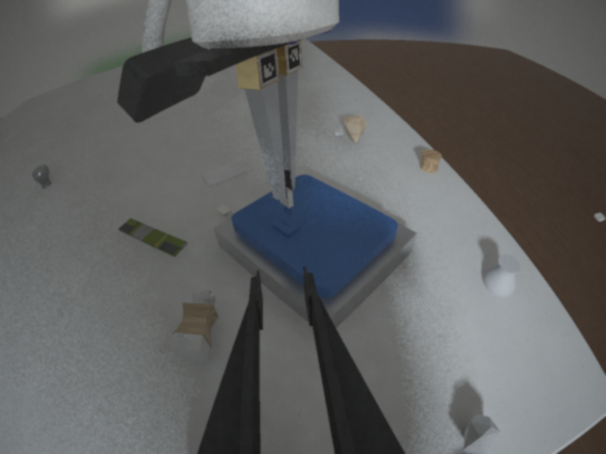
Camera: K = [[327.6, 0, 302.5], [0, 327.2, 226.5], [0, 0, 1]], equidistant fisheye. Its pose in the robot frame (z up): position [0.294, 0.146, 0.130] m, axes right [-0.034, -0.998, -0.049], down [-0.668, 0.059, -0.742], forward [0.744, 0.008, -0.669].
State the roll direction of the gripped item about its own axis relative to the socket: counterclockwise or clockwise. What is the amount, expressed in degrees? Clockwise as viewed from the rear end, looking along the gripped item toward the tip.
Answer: Hard to tell from this view: probably between 20.0 degrees clockwise and 22.0 degrees counterclockwise. A closer look or another angle would help.

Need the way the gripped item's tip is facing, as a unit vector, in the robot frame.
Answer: [0.00, 0.00, -1.00]

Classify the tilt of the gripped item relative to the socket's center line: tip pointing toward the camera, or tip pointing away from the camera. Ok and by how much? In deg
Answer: 0.0 degrees

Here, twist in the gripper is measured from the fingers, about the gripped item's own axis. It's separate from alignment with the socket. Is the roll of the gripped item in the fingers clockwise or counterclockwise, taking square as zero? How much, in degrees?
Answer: Unclear from this view: probably between 26.0 degrees clockwise and 15.0 degrees counterclockwise. A closer look or another angle would help.

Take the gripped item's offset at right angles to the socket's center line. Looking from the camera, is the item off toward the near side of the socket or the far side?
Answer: Near side

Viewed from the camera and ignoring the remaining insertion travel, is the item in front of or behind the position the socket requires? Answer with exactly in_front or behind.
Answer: in_front

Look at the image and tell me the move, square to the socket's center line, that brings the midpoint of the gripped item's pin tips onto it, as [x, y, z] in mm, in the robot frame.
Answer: [2.5, 2.2, 0.0]

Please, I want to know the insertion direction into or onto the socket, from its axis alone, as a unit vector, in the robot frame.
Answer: [0.00, 0.00, -1.00]

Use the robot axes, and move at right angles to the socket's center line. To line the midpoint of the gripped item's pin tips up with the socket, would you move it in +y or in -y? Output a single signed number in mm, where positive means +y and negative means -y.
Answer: 2.2

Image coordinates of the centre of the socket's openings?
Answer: (285, 224)

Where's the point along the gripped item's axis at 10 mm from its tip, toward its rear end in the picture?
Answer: (286, 201)

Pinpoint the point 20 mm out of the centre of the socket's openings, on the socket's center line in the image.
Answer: (283, 200)

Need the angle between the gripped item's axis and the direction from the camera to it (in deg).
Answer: 50.6

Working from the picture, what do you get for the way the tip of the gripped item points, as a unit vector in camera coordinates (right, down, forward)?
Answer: [0.05, 0.74, 0.67]

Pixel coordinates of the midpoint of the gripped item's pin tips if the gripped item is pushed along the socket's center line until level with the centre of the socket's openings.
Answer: (289, 226)

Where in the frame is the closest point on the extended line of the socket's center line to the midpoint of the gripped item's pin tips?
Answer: (284, 211)
